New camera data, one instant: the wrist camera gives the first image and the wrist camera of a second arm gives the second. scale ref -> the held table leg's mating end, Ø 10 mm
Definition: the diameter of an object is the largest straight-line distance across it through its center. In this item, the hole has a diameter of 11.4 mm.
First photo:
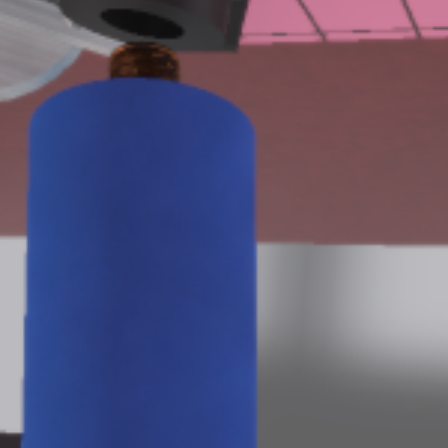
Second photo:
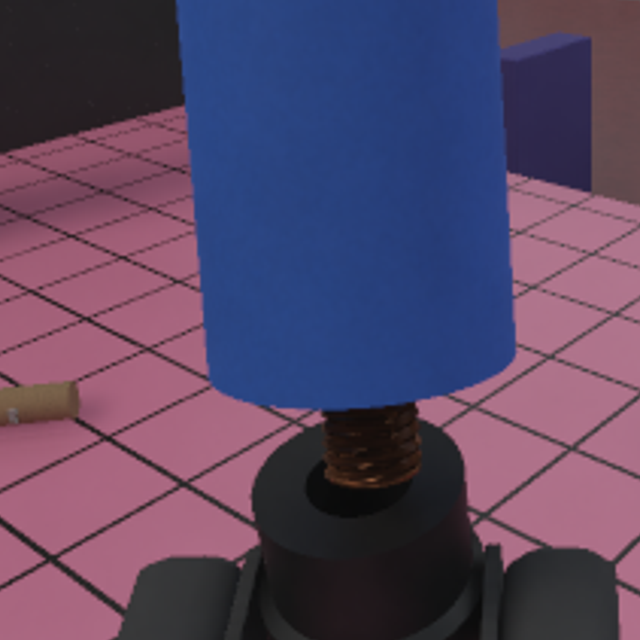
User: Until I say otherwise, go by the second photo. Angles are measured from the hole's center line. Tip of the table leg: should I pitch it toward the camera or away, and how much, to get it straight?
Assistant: Away, 19°

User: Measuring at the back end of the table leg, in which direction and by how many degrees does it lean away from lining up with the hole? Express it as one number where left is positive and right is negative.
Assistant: -4°

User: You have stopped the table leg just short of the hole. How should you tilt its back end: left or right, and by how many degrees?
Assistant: Left, 4°

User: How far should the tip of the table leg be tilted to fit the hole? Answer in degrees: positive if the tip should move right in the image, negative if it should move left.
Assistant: +4°

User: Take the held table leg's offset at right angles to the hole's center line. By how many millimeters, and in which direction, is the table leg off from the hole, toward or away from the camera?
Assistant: 3.4 mm toward the camera

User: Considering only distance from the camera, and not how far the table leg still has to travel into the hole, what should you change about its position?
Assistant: Move it farther from the camera

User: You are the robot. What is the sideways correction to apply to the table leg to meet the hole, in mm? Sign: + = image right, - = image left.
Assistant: -1.6 mm

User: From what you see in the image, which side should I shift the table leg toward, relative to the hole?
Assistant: The left

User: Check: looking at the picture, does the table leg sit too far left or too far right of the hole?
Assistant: Too far right
